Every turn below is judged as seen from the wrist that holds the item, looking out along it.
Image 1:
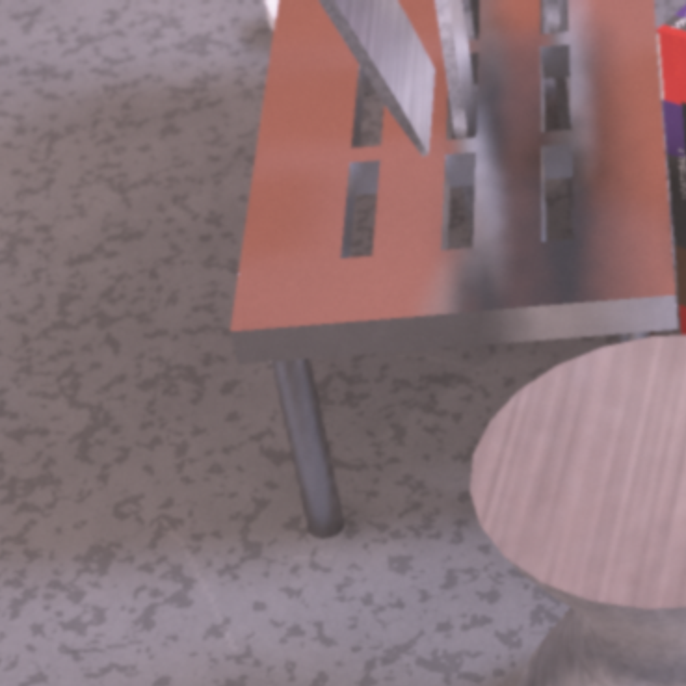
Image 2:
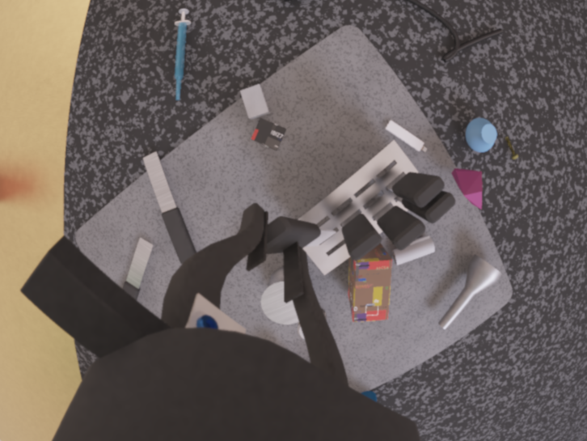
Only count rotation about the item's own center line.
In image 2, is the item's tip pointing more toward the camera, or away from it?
away
